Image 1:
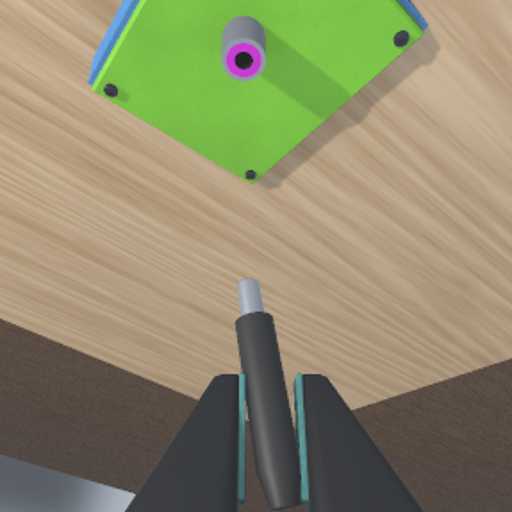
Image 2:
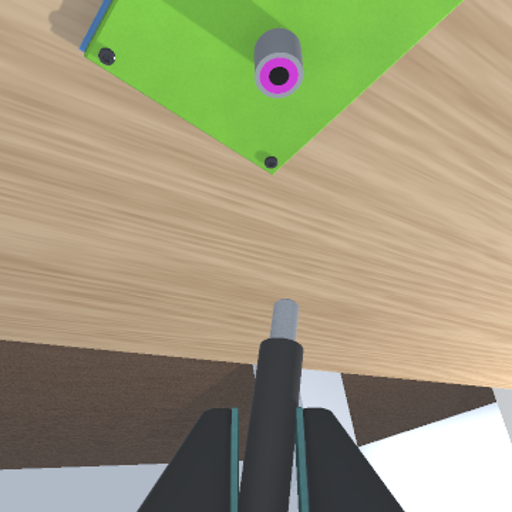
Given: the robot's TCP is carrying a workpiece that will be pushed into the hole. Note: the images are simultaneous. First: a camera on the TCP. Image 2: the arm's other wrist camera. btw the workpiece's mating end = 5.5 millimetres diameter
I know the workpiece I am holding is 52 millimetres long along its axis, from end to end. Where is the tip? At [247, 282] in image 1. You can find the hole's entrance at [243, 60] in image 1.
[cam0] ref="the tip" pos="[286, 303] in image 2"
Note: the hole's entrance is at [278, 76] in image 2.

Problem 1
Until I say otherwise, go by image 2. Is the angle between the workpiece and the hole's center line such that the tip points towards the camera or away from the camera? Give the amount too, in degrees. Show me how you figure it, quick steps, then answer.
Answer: Tip at [286, 303]
30 mm back along its center line: [271, 436]
If it were straight, that would be at [293, 437]
The difference has a component of 0.3 px away from the camera
At about 1.69 px/mm, that's 0.3 / 1.69 = 0.2 mm
Its tail end leans asin(0.2 / 30) = 0° that way
Answer: 0°
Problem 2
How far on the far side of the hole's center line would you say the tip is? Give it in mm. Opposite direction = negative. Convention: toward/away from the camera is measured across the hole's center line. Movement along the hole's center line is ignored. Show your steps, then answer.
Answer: Image 2: tip at [286, 303], hole at [278, 76]
Image 1: tip at [247, 282], hole at [243, 60]
Let g be the gap along the axis, d the offset away from image 2's camera, and s the offset to the right in image 2
s ≈ -1.0 mm
In image 2 it looks 43.8 mm out along the axis: 0.56 g + 0.83 d = 43.8
In image 1 it looks 47.6 mm out along the axis: 0.55 g - 0.83 d + 0.09 s = 47.6
Solving: g = 82.4 mm, d = -2.8 mm
Answer: -2.8
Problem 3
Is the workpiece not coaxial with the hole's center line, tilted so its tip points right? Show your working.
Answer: Tip at [286, 303]
30 mm back along its center line: [271, 436]
If it were straight, that would be at [293, 437]
The difference has a component of 22.4 px left
At about 5.3 px/mm, that's 22.4 / 5.3 = 4.2 mm
Its tail end leans asin(4.2 / 30) = 8° that way, so its tip points right
Answer: Yes
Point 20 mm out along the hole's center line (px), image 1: [243, 101]
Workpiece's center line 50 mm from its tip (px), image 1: [283, 497]
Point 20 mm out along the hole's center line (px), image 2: [281, 120]
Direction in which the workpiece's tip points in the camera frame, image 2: [0.14, -0.88, 0.46]
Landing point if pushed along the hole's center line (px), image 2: [275, 67]
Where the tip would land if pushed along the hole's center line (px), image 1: [247, 69]
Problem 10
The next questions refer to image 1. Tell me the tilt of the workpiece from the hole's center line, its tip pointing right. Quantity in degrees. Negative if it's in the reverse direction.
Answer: -8
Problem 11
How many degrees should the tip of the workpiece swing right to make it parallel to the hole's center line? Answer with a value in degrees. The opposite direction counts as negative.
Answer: 8
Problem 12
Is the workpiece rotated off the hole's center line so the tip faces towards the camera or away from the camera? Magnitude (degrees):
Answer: Away, 1°
